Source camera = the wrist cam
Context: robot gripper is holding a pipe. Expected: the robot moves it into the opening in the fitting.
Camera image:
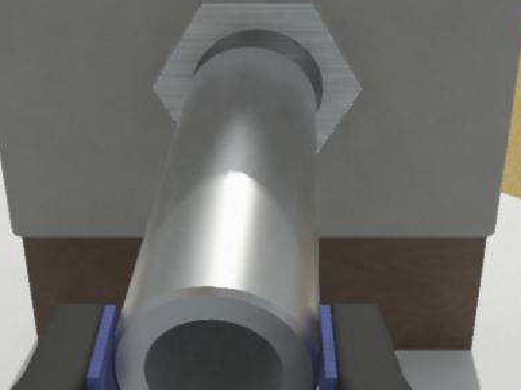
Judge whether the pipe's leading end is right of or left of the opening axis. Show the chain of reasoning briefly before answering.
Leading end at (251, 106), opening at (257, 89)
Gap along the axis ≈ 7.4 mm
Pushed straight in, it lands at (251, 95)
Its miss has a component of 5.7 px left
Scale that way ≈ 3.27 px/mm
Offset = 5.7 / 3.27 = 1.7 mm
Answer: left
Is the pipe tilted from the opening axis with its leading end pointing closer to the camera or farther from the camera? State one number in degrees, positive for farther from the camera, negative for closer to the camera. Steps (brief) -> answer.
Leading end at (251, 106)
50 mm back along its center line: (237, 203)
If it were straight, that would be at (247, 203)
The difference has a component of 0.5 px farther from the camera
At about 3.43 px/mm, that's 0.5 / 3.43 = 0.1 mm
Its back end leans asin(0.1 / 50) = 0° that way
Answer: 0
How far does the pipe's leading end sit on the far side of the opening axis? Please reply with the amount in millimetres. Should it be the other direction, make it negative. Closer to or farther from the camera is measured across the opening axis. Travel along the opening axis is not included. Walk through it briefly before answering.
Leading end at (251, 106), opening at (257, 89)
Gap along the axis ≈ 7.4 mm
Pushed straight in, it lands at (251, 95)
Its miss has a component of 5.7 px farther from the camera
Scale that way ≈ 2.92 px/mm
Offset = 5.7 / 2.92 = 2.0 mm
Answer: +2.0
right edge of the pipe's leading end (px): (316, 110)
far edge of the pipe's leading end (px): (249, 162)
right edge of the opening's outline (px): (322, 91)
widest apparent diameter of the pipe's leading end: 131 px
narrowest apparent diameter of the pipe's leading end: 114 px
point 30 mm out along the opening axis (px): (256, 139)
